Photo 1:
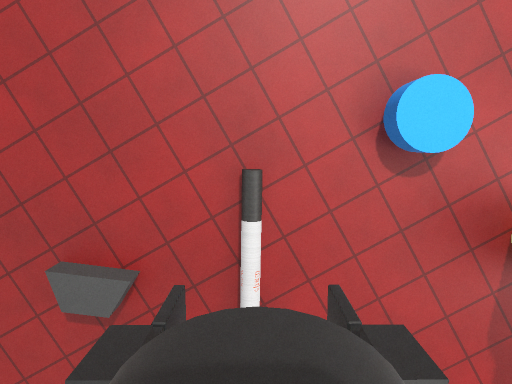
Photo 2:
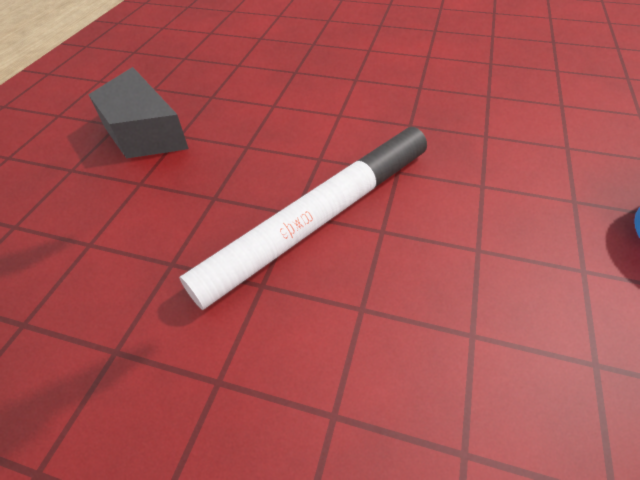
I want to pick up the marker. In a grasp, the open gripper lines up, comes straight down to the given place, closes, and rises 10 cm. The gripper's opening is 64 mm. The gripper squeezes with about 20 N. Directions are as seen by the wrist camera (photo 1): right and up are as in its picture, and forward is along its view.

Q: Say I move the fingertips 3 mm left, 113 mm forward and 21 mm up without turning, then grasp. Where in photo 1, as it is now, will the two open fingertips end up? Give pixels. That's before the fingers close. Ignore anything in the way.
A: (211, 230) and (293, 230)

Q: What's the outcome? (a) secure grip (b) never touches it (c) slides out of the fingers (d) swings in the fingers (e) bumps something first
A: c

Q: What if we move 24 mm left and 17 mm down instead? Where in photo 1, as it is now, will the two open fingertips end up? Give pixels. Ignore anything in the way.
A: (134, 342) and (275, 342)

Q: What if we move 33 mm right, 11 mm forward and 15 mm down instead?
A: (257, 329) and (389, 329)
